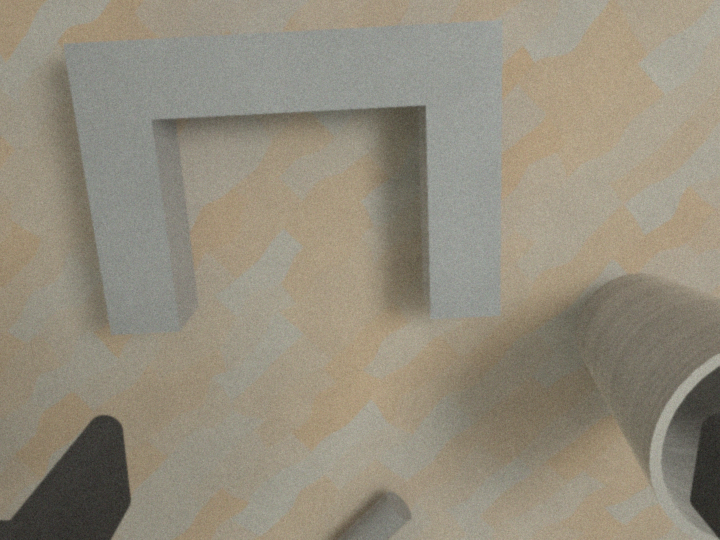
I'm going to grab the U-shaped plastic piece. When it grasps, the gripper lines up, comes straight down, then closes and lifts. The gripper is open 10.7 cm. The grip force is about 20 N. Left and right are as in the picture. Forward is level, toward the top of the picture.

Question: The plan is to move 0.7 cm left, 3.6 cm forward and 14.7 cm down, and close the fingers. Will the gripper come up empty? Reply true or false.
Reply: false
